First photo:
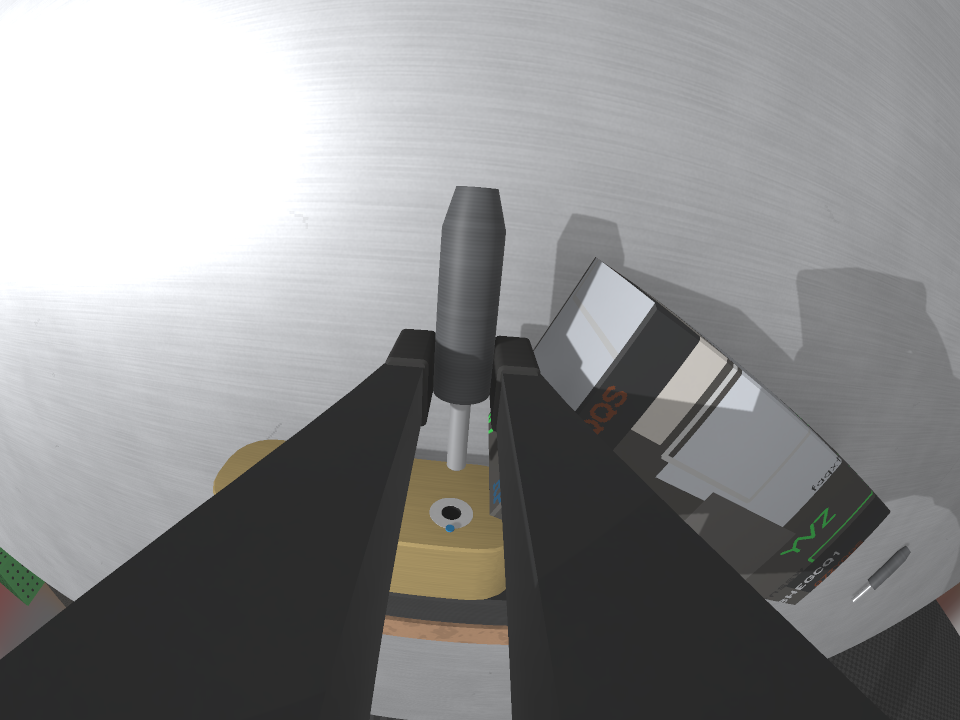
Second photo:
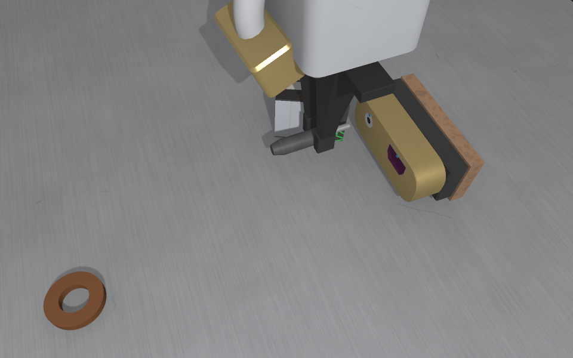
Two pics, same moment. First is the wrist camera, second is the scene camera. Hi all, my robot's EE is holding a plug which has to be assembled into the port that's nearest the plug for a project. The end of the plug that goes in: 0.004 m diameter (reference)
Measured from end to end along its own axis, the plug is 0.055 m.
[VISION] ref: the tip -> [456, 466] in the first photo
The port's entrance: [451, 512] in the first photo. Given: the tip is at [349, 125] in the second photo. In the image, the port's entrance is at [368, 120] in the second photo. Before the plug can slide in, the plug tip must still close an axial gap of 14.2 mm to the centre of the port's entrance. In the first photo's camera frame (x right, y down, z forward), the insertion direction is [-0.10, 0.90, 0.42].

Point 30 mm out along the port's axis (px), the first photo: [461, 402]
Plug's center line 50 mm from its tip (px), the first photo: [475, 217]
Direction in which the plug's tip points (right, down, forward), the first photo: [-0.08, 0.92, 0.38]
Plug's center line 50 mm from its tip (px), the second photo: [279, 147]
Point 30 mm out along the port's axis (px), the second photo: [327, 131]
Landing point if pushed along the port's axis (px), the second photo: [368, 120]
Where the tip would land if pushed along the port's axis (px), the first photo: [451, 513]

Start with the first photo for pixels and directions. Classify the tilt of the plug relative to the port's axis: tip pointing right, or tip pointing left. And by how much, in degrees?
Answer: Right, 1 degree

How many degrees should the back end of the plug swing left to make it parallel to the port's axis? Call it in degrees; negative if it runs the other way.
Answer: -1

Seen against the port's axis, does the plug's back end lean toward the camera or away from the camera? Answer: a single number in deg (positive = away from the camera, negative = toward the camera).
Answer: 2

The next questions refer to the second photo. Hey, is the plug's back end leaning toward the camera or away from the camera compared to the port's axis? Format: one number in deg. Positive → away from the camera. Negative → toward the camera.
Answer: 1
